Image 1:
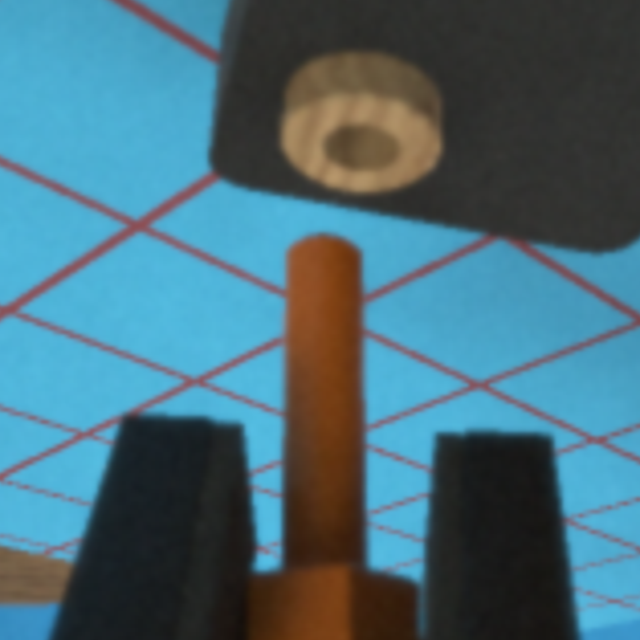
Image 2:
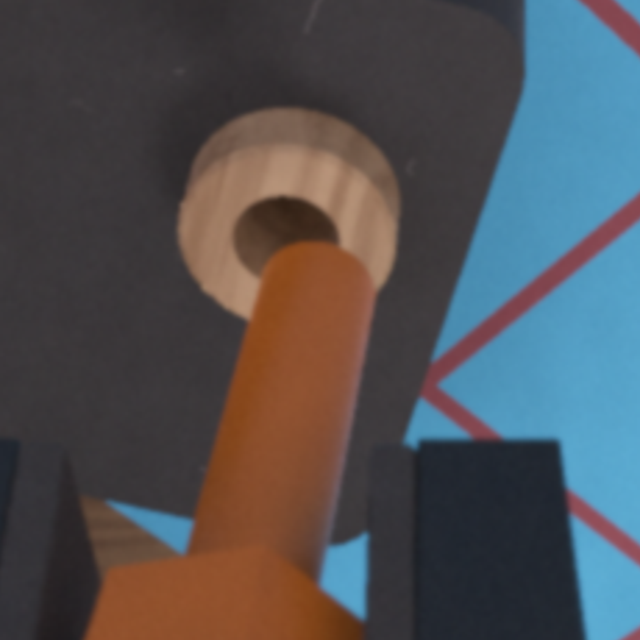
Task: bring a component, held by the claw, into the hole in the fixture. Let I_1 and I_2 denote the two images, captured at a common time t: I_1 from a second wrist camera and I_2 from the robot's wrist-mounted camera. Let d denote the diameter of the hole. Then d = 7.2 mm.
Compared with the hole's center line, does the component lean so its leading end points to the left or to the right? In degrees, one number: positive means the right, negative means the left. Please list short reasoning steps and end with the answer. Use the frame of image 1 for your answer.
Leading end at [324, 249]
30 mm back along its center line: [324, 575]
If it were straight, that would be at [308, 575]
The difference has a component of 16.6 px to the right
At about 12.82 px/mm, that's 16.6 / 12.82 = 1.3 mm
Its rear end leans asin(1.3 / 30) = 2° that way, so its leading end points to the left
=> -2
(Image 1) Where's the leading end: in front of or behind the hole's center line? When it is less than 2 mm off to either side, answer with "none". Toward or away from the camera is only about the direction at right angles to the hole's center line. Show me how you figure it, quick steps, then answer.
Image 1: leading end at [324, 249], hole at [361, 148]
Image 2: leading end at [319, 283], hole at [286, 242]
Let g be the gap along the axis, d the offset away from image 1's camera, and s the offset to the right in image 1
s ≈ -2.9 mm
In image 1 it looks 9.1 mm out along the axis: 0.8 g + 0.6 d + 0.01 s = 9.1
In image 2 it looks 2.1 mm out along the axis: 0.55 g - 0.82 d + 0.13 s = 2.1
Solving: g = 9.1 mm, d = 3.1 mm
=> Behind
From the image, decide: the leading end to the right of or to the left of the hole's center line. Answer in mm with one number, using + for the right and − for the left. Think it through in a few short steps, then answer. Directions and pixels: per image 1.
Leading end at [324, 249], hole at [361, 148]
Gap along the axis ≈ 9.0 mm
Pushed straight in, it lands at [328, 166]
Its miss has a component of 32.1 px to the left
Scale that way ≈ 10.93 px/mm
Offset = 32.1 / 10.93 = 2.9 mm
=> -2.9
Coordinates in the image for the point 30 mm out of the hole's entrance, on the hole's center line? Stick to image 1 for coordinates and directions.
[350, 455]
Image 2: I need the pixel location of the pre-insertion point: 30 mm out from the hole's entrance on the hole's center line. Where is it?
[228, 552]
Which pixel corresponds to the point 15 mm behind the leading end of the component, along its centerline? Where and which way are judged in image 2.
[283, 438]
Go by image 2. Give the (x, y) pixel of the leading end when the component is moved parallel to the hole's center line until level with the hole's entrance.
[331, 204]
